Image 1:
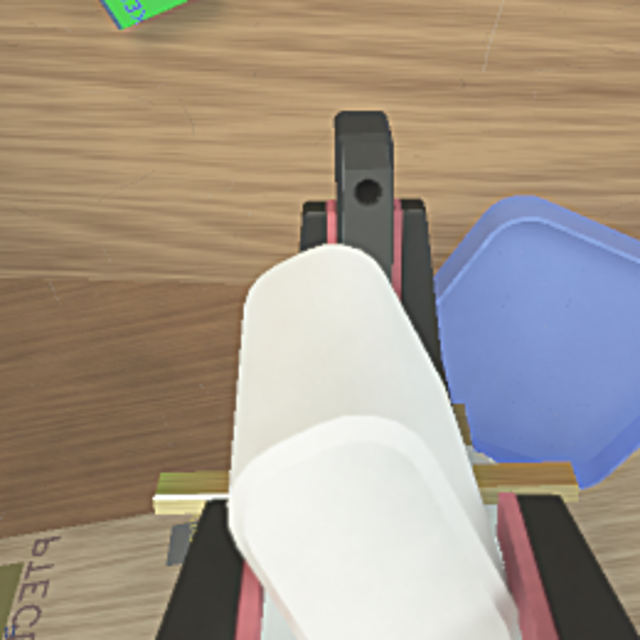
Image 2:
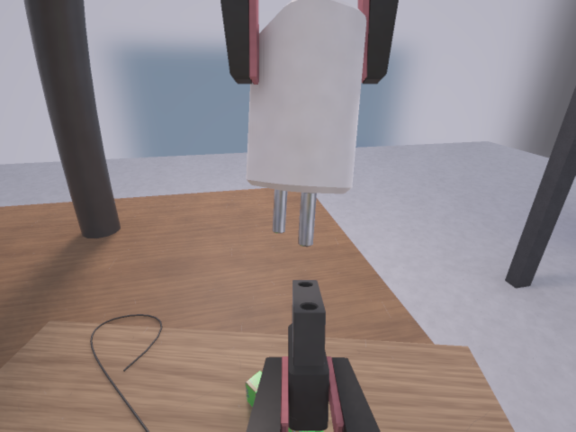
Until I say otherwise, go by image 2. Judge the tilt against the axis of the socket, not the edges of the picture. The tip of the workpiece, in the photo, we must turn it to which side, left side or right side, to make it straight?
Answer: right

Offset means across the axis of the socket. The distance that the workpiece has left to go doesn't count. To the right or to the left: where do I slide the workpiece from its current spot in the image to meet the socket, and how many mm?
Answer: To the right, 5 mm

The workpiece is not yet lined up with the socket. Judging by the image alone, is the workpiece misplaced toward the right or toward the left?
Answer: Toward the left

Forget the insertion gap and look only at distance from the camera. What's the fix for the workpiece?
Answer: Move it away from the camera.
